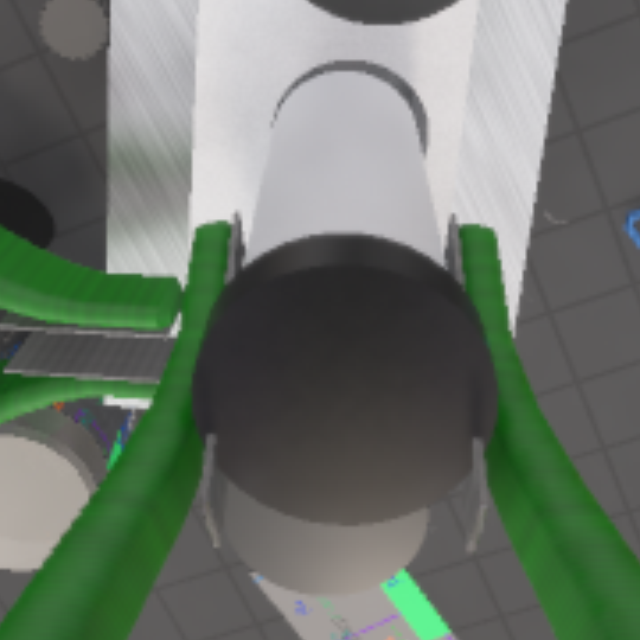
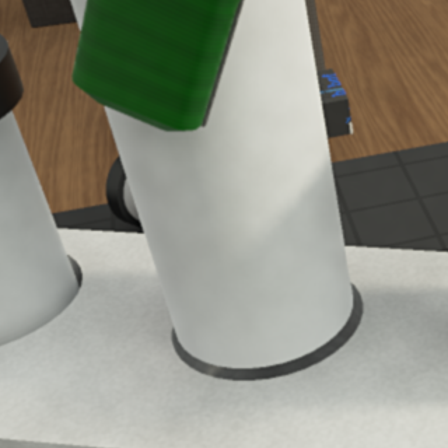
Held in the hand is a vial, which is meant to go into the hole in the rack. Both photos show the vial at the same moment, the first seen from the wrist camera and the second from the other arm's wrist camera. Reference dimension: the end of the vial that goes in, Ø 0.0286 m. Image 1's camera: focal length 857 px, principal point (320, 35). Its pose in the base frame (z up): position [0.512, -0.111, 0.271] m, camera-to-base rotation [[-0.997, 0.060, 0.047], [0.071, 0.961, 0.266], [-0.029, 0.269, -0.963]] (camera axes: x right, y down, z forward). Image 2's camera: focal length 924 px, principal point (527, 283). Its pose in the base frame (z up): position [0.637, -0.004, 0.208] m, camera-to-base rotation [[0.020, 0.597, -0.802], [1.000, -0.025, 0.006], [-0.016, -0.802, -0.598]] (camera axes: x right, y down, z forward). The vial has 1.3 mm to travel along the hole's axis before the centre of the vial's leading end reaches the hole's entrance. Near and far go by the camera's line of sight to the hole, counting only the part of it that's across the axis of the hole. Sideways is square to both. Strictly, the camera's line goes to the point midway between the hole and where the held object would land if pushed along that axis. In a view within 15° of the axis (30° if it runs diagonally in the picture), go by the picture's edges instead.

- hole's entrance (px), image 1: (350, 135)
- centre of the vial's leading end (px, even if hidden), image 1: (344, 138)
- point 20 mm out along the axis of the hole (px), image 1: (350, 178)
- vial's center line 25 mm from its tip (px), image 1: (344, 195)
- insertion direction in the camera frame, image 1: [0.03, -0.27, 0.96]
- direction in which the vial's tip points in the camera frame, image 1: [0.03, -0.27, 0.96]
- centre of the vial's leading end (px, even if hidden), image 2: (266, 314)
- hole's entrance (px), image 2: (269, 317)
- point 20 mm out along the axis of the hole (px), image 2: (245, 216)
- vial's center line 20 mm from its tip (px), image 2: (242, 212)
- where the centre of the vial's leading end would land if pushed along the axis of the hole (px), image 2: (268, 321)
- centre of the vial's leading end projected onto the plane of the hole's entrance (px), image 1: (344, 135)

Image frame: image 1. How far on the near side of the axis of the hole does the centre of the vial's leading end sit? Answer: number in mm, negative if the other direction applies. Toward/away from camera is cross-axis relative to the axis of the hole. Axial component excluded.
-0.2

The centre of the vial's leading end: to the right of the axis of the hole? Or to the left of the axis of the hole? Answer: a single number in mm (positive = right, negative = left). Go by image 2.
-0.3
